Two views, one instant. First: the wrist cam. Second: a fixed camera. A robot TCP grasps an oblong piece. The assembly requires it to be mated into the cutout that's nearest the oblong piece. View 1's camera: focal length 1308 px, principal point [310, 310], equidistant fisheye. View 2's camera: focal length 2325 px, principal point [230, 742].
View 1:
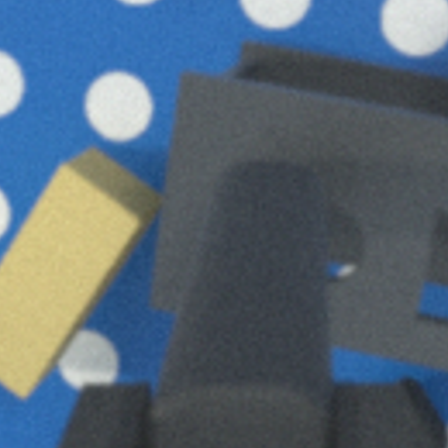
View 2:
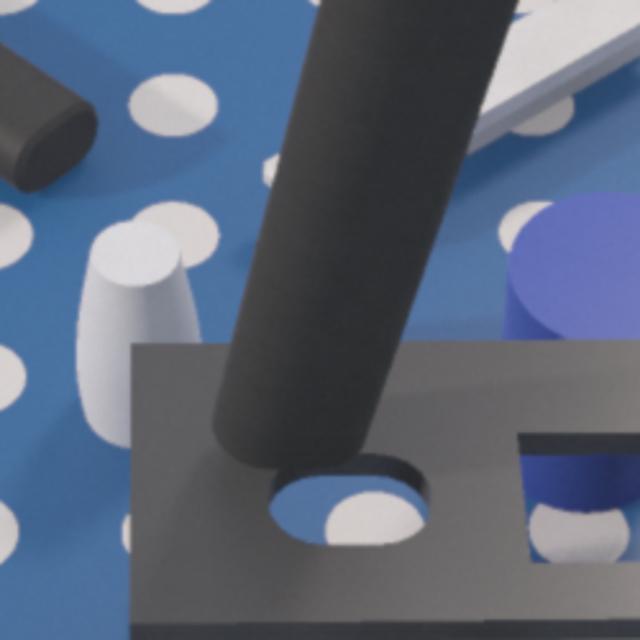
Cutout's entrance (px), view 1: [308, 241]
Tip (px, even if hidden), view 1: [268, 197]
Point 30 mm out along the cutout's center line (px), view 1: [279, 286]
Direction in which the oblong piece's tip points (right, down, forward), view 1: [0.00, -0.33, 0.94]
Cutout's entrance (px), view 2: [350, 498]
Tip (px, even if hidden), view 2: [287, 432]
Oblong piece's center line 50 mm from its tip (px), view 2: [370, 161]
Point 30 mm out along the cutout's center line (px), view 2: [362, 348]
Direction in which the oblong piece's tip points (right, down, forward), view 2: [-0.18, 0.53, 0.83]
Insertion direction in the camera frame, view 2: [-0.01, 0.53, 0.85]
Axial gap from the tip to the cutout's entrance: 4 mm
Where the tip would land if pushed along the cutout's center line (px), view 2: [286, 451]
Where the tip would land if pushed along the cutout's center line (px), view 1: [272, 192]

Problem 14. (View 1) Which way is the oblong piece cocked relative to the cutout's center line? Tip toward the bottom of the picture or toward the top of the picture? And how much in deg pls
Up, 1 deg

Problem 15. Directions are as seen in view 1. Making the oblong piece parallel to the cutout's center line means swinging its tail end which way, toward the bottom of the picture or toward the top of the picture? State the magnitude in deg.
Up, 1 deg

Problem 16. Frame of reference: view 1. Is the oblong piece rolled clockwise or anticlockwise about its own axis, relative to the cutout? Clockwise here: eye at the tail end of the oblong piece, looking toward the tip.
Anticlockwise

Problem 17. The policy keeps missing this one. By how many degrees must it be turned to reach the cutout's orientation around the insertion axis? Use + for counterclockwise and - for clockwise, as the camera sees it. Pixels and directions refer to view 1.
-9°

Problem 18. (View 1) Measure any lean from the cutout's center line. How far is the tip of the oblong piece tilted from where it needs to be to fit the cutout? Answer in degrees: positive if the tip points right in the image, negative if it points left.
-10°

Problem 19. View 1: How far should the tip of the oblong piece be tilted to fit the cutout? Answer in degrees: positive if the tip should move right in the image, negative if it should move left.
+10°

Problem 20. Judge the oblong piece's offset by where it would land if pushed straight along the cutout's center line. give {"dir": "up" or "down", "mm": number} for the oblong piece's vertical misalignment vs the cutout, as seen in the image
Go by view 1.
{"dir": "up", "mm": 10}

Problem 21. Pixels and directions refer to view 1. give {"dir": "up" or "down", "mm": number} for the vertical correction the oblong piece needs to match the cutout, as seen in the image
{"dir": "down", "mm": 10}
